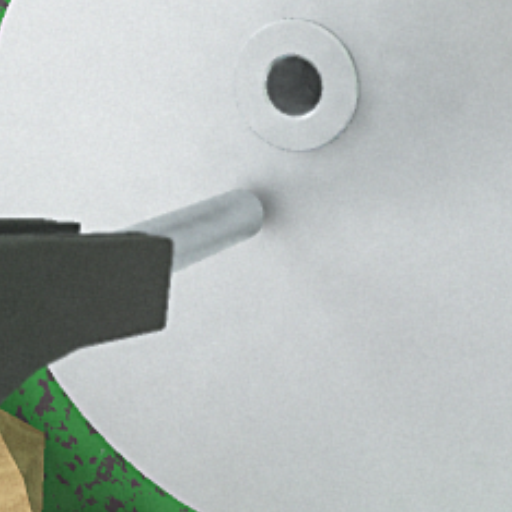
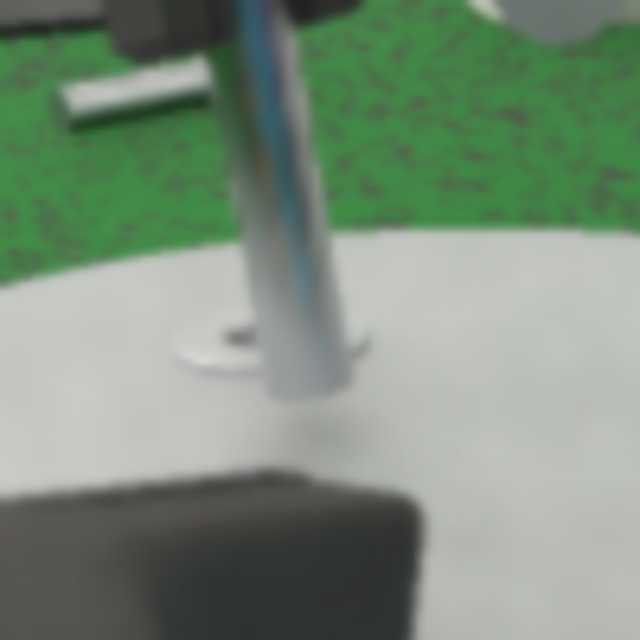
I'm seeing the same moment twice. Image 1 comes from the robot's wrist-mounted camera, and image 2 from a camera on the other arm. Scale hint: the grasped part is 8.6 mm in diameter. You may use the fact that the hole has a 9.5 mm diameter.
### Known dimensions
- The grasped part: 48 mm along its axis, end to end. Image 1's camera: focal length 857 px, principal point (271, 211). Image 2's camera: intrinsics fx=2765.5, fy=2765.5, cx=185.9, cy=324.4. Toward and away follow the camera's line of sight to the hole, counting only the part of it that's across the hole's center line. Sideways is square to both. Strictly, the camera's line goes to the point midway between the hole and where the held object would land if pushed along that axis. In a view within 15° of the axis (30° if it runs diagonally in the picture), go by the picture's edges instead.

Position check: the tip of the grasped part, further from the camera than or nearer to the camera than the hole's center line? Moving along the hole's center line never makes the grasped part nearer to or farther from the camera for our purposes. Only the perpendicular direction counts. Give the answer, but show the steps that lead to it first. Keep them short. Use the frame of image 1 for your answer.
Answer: Image 1: tip at (241, 213), hole at (292, 87)
Image 2: tip at (311, 386), hole at (269, 333)
Let g be the gap along the axis, d the offset away from image 1's camera, and s the offset downward in image 1
s ≈ 13.6 mm
In image 1 it looks 16.1 mm out along the axis: 0.41 g + 0.91 d - 0.11 s = 16.1
In image 2 it looks -5.3 mm out along the axis: 0.96 g - 0.26 d - 0.13 s = -5.3
Solving: g = 1.4 mm, d = 18.7 mm
So: Further
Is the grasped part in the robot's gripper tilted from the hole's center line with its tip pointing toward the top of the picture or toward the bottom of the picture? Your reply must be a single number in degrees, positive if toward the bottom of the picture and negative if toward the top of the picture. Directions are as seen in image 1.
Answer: 7
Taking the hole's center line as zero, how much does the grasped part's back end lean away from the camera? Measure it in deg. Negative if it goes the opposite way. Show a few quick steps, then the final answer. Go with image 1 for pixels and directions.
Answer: If it were straight, the grasped part would be seen about 31° from end-on
It's seen about 34° from end-on
Its back end leans 34 - 31 = 3° further from the camera, so its tip points nearer to the camera
So: 3
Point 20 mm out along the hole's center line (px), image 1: (237, 111)
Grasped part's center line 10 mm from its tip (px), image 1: (208, 227)
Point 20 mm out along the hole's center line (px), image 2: (260, 147)
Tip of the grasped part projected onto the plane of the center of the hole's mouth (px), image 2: (312, 400)
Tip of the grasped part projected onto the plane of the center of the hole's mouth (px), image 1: (245, 211)
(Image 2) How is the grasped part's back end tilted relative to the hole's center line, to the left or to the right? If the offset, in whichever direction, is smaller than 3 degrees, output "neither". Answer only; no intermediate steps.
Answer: Left
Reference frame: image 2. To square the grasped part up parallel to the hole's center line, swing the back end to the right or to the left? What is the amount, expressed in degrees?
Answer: 7 degrees right
